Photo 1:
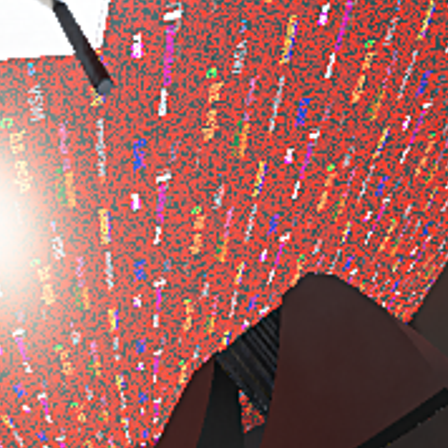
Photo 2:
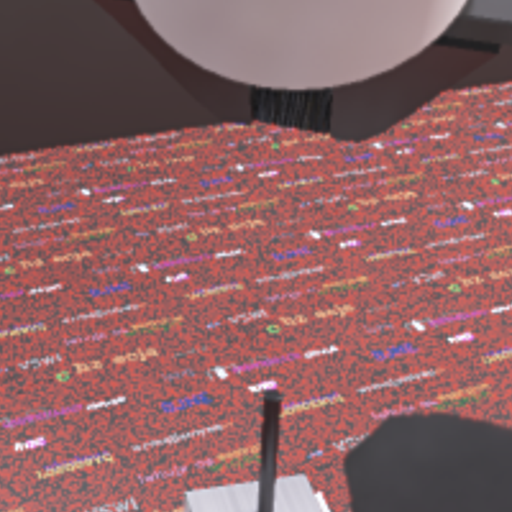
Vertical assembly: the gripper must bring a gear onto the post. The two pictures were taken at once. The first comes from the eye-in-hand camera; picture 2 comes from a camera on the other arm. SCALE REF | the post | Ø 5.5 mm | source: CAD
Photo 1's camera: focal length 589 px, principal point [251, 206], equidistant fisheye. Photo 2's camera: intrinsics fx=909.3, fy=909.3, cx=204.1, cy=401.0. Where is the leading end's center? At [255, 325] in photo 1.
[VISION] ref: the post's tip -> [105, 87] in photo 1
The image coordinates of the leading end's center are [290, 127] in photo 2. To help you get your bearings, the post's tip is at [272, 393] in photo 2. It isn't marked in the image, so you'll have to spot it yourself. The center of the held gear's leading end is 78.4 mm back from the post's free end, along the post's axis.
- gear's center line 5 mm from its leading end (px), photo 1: [271, 346]
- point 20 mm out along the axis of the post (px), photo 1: [131, 133]
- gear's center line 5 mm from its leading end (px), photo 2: [295, 106]
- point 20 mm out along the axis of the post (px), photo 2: [276, 336]
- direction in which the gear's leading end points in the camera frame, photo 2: [-0.17, 0.94, 0.30]
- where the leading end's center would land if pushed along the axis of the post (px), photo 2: [273, 389]
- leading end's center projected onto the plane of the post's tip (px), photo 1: [111, 89]
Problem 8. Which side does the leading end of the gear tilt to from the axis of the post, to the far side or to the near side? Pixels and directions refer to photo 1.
near side
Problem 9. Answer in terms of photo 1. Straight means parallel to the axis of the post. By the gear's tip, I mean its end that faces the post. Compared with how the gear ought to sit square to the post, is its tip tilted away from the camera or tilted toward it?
Toward it
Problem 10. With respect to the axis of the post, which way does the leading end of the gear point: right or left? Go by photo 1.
left
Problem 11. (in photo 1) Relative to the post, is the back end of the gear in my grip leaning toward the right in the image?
Yes
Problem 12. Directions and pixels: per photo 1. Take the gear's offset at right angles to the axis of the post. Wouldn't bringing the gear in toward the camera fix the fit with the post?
Yes
